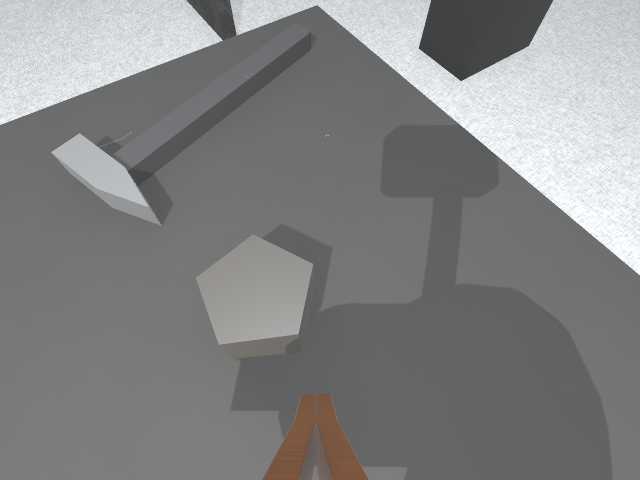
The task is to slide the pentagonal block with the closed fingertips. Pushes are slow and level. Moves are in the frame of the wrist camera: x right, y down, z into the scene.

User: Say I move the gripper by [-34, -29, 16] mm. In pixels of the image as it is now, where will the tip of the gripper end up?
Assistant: [248, 341]

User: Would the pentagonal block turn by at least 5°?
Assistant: Yes.
